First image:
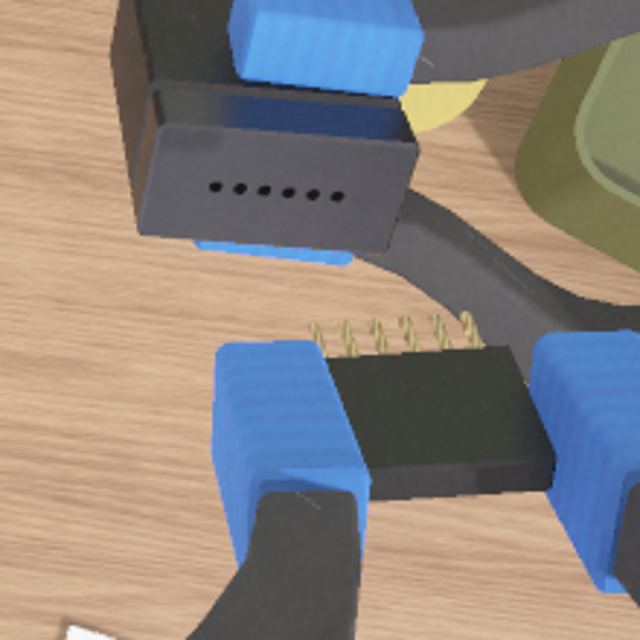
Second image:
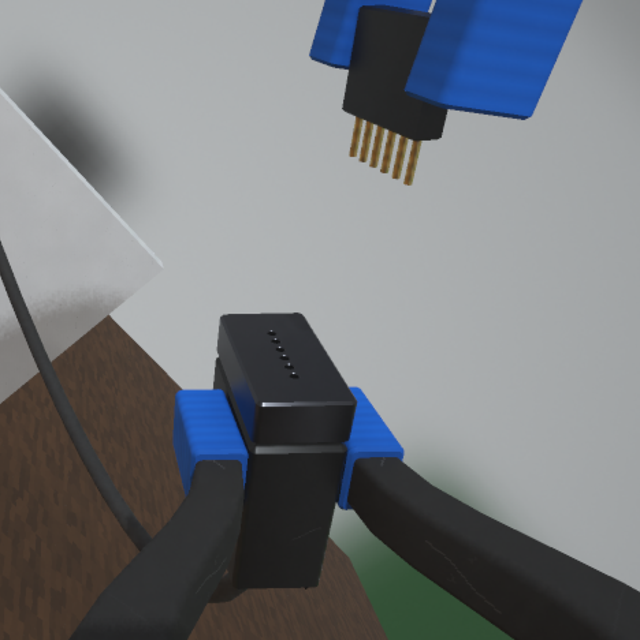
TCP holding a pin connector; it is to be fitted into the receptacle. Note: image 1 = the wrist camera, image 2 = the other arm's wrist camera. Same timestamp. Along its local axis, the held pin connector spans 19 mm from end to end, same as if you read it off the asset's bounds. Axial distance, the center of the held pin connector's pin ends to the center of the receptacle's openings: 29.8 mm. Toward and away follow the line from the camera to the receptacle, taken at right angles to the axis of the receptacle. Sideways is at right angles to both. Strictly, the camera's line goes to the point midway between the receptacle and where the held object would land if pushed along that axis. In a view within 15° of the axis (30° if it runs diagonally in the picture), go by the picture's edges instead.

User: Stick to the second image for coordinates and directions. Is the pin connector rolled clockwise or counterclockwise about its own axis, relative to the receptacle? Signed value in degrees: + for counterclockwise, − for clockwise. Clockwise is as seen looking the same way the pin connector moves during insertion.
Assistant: 11
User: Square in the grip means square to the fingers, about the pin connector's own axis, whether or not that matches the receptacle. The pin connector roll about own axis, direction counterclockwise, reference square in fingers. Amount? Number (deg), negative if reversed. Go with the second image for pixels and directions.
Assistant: 3
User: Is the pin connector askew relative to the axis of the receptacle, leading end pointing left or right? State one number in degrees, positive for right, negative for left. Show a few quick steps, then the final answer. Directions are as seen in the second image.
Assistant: Leading end at (378,169)
10 mm back along its center line: (394,90)
If it were straight, that would be at (393,91)
The difference has a component of 0.7 px right
At about 8.66 px/mm, that's 0.7 / 8.66 = 0.1 mm
Its tail end leans asin(0.1 / 10) = 1° that way, so its leading end points left
Answer: -1
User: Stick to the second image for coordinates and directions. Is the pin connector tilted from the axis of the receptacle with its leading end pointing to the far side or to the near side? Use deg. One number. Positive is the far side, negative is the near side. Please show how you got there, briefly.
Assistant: If it were straight, the pin connector would be seen about 74° from end-on
It's seen about 74° from end-on
Its tail end leans 74 - 74 = 0°
Answer: 0
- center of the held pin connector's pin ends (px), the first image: (389,321)
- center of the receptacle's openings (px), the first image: (276,192)
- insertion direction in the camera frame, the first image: [0.00, -0.60, 0.80]
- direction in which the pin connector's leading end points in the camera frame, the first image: [0.00, -0.59, 0.81]
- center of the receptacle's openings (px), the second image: (282,353)
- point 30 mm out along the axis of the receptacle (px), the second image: (310,162)
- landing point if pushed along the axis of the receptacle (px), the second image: (341,362)
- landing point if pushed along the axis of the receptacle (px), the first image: (323,129)
